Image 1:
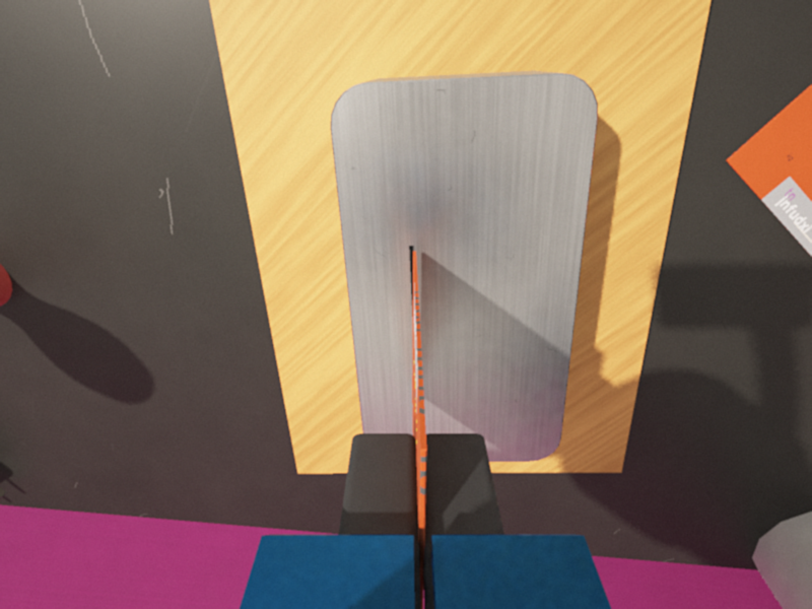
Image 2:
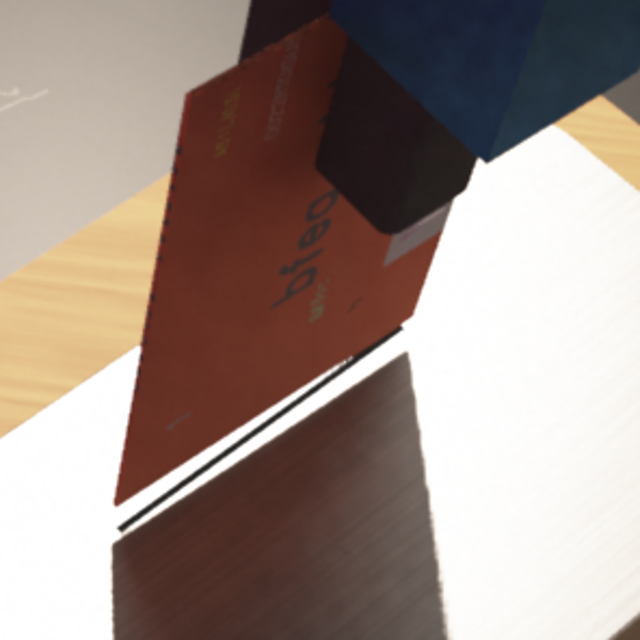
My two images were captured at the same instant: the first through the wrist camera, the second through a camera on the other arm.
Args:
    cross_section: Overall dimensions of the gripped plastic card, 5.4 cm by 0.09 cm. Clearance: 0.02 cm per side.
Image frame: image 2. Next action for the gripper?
Roll the gripped plastic card 3° counterclockwise, as seen from its rear end. Then guide it straight in.
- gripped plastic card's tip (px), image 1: (414, 329)
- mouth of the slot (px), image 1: (414, 323)
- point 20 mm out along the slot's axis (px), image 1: (412, 355)
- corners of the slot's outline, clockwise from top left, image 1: (409, 248), (413, 248), (419, 388), (415, 388)
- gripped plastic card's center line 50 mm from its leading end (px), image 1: (417, 431)
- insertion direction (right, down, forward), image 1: [0.04, -0.44, 0.90]
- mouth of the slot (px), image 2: (265, 424)
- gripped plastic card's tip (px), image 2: (267, 408)
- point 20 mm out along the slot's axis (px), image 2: (282, 342)
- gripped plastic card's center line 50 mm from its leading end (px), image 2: (328, 188)
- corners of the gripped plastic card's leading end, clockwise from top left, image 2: (119, 499), (402, 318), (406, 322), (123, 504)
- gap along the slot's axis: 4 mm
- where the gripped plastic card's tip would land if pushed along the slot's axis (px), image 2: (264, 424)
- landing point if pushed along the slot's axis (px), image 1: (414, 323)
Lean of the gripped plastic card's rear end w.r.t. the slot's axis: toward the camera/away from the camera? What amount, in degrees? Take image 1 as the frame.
0°
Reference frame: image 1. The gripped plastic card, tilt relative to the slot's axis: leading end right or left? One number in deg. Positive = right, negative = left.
-2
